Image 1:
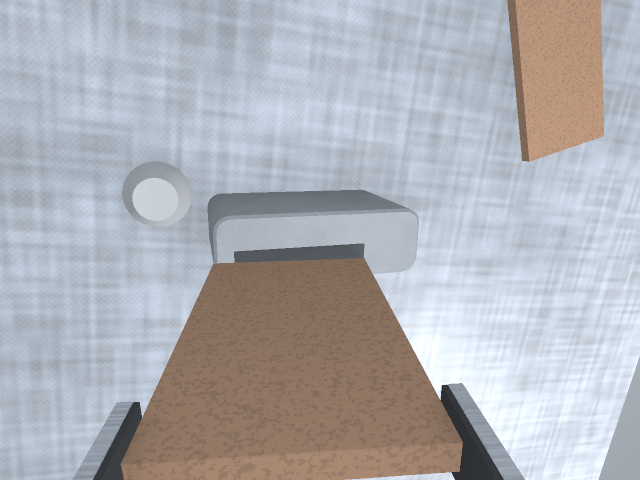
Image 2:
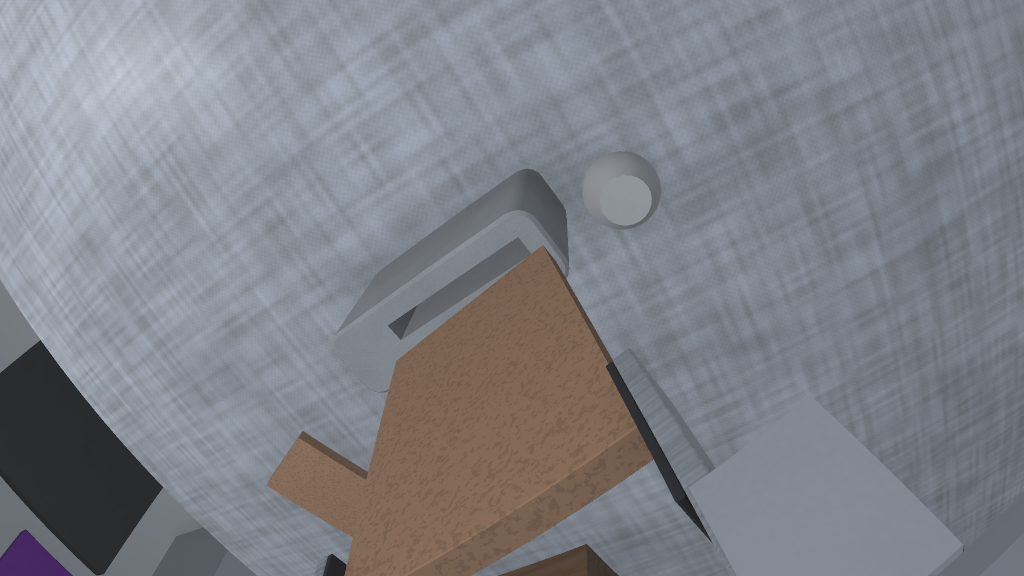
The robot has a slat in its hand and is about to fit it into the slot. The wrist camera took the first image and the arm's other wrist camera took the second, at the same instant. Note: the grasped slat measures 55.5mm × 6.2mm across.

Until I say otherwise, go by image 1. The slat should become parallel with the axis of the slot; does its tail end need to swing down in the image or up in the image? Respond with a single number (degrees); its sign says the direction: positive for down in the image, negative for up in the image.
-1
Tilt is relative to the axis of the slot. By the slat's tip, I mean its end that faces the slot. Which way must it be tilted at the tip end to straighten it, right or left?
left
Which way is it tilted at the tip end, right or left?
right
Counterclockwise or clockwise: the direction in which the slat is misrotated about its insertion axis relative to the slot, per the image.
counterclockwise
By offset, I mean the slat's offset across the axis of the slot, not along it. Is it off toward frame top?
Yes
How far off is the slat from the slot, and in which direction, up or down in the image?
2.2 mm up
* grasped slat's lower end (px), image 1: [290, 268]
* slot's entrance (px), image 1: [301, 255]
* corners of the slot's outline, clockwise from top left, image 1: [233, 251], [364, 243], [363, 258], [234, 268]
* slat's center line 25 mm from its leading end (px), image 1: [291, 295]
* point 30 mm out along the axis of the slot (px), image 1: [321, 279]
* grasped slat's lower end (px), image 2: [473, 312]
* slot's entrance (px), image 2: [455, 291]
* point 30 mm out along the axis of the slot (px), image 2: [438, 338]
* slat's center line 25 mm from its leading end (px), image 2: [475, 346]
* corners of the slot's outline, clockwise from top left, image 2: [387, 325], [518, 236], [531, 254], [400, 340]
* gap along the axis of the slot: 21.5 mm
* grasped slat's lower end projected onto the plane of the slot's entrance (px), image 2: [482, 281]
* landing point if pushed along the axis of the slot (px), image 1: [279, 252]
